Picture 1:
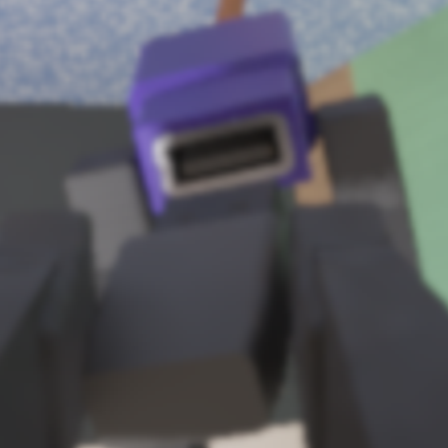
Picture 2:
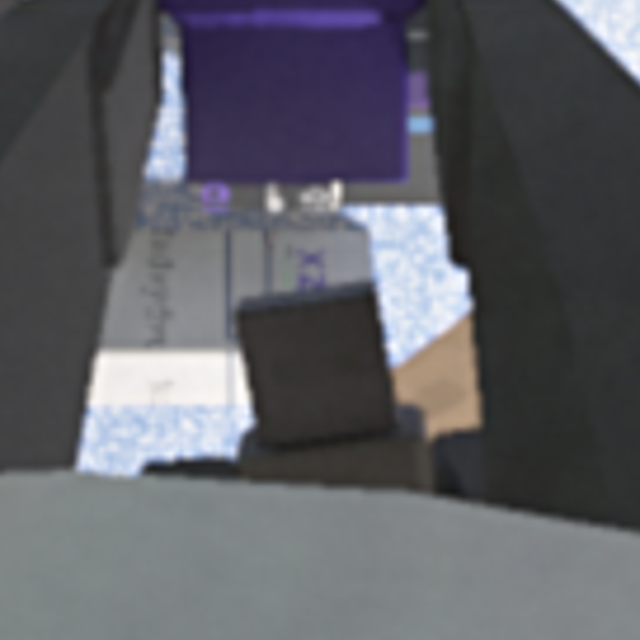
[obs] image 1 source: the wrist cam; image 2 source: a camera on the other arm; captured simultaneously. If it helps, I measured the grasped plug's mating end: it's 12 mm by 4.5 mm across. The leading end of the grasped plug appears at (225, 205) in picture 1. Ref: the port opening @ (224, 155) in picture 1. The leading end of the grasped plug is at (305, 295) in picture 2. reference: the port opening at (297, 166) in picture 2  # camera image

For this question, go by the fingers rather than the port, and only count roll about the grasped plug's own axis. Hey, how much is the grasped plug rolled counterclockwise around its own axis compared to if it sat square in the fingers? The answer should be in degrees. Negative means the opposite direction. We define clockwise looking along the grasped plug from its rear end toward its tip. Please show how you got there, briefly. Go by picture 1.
Across its tip, its midline runs from (169, 215) to (282, 195)
Square in the fingers, that would run from (167, 204) to (284, 207)
So it's rolled about 13° counterclockwise
So: 13

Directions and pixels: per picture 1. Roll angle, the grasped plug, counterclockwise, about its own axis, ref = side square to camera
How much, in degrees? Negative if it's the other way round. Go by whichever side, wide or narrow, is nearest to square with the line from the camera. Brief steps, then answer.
Across its tip, its midline runs from (169, 215) to (282, 195)
Square to the camera, that would run from (168, 191) to (282, 220)
So it's rolled about 28° counterclockwise
So: 28

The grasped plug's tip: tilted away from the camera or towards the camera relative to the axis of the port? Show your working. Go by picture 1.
Tip at (225, 205)
30 mm back along its center line: (183, 366)
If it were straight, that would be at (227, 324)
The difference has a component of 44.2 px away from the camera
At about 10.9 px/mm, that's 44.2 / 10.9 = 4.1 mm
Its rear end leans asin(4.1 / 30) = 8° that way, so its tip points towards the camera
So: towards

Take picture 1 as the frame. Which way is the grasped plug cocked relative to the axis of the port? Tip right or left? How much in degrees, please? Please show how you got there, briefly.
Tip at (225, 205)
30 mm back along its center line: (183, 366)
If it were straight, that would be at (227, 324)
The difference has a component of 44.3 px left
At about 11.99 px/mm, that's 44.3 / 11.99 = 3.7 mm
Its rear end leans asin(3.7 / 30) = 7° that way, so its tip points right
So: right, 7°

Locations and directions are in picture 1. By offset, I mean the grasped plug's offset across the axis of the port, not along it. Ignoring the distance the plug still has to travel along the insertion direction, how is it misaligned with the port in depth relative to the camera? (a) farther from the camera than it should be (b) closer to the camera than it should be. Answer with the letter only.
a
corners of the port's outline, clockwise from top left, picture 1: (164, 146), (275, 121), (284, 163), (174, 187)
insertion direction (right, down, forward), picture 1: [0.03, -0.35, 0.94]
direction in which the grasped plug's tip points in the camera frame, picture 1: [0.15, -0.47, 0.87]
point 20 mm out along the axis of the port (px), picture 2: (302, 388)
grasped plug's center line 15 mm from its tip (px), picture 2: (334, 462)
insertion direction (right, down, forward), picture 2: [-0.03, -0.98, -0.21]
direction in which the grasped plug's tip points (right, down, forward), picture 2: [-0.17, -0.98, -0.09]
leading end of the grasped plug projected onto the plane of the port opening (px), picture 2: (302, 174)
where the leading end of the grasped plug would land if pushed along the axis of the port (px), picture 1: (225, 174)

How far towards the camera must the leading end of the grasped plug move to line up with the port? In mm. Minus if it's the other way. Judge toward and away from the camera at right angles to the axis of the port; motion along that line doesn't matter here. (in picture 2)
-2.2
